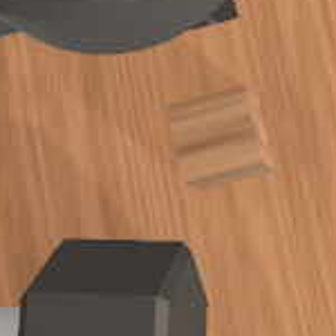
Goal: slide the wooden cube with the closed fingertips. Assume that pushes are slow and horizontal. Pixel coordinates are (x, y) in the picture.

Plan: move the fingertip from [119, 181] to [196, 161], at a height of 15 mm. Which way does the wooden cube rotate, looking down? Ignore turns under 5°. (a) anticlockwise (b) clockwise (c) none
a
